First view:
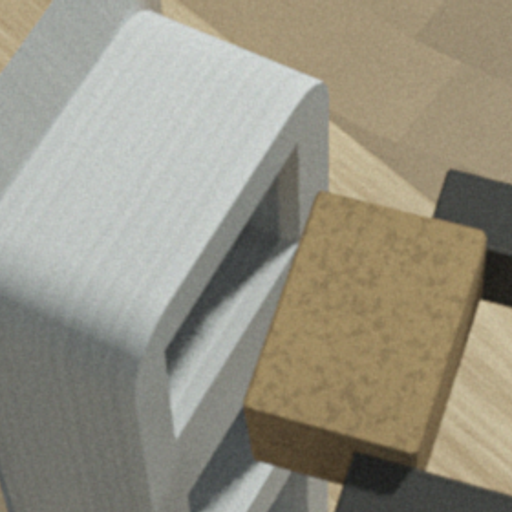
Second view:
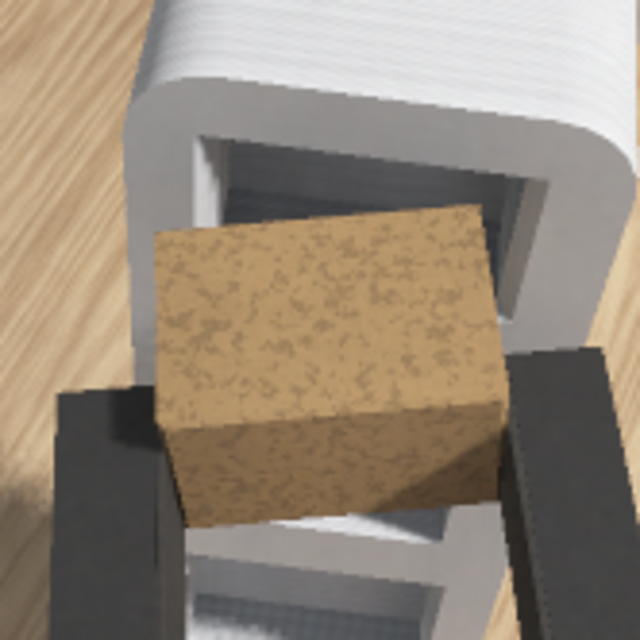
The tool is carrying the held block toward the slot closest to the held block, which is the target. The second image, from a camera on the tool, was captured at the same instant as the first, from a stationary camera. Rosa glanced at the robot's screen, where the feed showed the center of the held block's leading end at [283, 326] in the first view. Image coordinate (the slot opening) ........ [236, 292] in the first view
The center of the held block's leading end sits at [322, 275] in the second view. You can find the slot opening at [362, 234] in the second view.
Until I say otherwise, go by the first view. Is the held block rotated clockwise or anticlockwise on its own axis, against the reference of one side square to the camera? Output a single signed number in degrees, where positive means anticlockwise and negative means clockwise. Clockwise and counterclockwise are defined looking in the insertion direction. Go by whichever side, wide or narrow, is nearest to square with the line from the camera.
-22
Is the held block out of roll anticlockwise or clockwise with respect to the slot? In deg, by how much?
Anticlockwise, 7°
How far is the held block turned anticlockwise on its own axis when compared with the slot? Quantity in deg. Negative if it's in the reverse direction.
7
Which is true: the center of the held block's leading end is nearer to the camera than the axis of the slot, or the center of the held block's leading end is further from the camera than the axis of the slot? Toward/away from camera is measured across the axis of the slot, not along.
Nearer
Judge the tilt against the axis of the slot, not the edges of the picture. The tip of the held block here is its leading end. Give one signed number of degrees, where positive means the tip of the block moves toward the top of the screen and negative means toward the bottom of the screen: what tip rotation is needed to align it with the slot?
9
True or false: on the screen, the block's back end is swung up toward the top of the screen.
True
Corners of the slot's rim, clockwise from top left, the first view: [291, 161], [293, 244], [182, 421], [172, 346]
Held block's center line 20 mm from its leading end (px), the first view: [444, 370]
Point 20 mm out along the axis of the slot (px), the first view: [382, 358]
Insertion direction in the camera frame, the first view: [-0.86, -0.41, 0.29]
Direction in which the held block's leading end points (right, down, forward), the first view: [-0.94, -0.27, 0.22]
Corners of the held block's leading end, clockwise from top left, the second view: [161, 231], [472, 204], [467, 316], [185, 340]
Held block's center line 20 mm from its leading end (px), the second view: [337, 460]
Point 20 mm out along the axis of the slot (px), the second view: [341, 403]
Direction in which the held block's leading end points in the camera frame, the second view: [-0.08, -0.81, 0.58]
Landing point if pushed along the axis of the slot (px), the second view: [331, 207]
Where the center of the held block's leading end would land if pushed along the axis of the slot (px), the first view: [221, 298]
